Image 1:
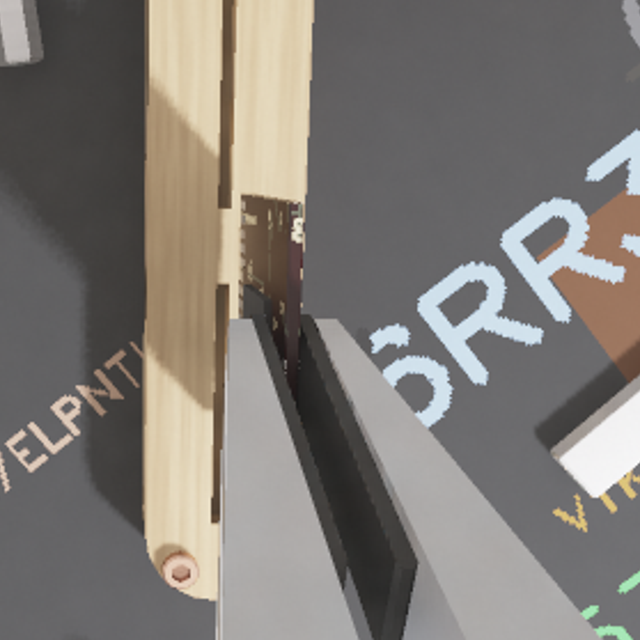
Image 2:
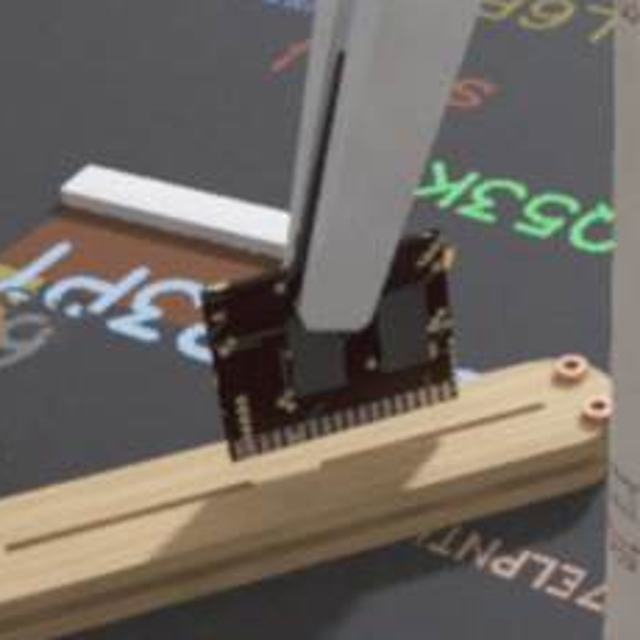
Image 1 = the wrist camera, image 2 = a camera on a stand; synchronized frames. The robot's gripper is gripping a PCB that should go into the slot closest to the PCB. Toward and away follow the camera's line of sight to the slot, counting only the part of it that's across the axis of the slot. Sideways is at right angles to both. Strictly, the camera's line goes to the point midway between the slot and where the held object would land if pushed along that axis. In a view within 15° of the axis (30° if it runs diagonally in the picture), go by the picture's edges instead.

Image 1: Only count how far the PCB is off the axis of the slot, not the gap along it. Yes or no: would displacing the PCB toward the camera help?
No
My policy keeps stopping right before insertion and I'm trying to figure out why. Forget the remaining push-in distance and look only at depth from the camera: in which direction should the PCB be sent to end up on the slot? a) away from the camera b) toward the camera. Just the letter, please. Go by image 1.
a
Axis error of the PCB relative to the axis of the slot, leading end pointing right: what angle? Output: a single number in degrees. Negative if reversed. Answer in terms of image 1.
-1
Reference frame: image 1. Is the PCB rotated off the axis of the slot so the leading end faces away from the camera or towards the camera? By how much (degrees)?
1° away
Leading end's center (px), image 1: (243,324)
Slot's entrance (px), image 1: (220,407)
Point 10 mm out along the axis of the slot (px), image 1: (229,427)
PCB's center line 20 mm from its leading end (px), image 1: (270,351)
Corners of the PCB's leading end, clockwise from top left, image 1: (240,193), (252,193), (245,448), (235,448)
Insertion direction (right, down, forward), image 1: [-0.01, -0.19, 0.98]
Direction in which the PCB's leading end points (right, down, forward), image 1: [-0.02, -0.16, 0.99]
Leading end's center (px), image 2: (346,428)
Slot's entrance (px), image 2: (434,434)
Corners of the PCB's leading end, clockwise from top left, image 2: (229,458), (456,393), (459,399), (232,464)
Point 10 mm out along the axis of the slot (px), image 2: (430,385)
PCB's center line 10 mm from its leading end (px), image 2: (339,378)
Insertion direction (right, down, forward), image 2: [0.01, 0.84, 0.54]
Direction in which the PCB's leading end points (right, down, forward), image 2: [0.04, 0.84, 0.54]
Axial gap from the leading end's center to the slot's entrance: 3.7 mm
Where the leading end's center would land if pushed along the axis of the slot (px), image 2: (348,446)
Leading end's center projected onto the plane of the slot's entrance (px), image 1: (239,318)
